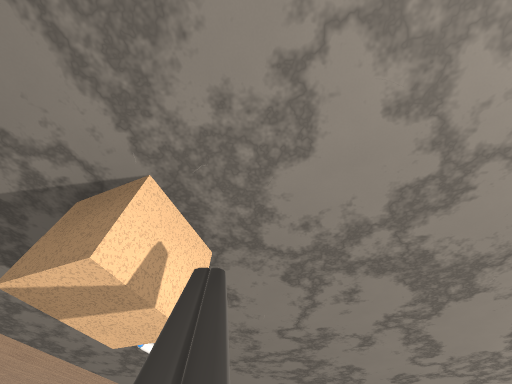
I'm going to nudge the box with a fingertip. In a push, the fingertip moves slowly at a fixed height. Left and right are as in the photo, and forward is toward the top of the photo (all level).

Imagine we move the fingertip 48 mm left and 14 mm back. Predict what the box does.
It slides, and turns counterclockwise by about 15° (seen from above).

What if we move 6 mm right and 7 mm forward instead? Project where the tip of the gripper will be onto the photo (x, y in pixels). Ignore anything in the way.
[223, 263]

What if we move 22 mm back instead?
[216, 298]

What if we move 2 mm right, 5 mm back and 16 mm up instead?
[209, 313]

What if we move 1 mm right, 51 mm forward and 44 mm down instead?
[217, 125]

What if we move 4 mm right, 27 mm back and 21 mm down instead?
[229, 268]

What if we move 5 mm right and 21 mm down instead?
[227, 236]

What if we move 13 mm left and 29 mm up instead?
[159, 344]
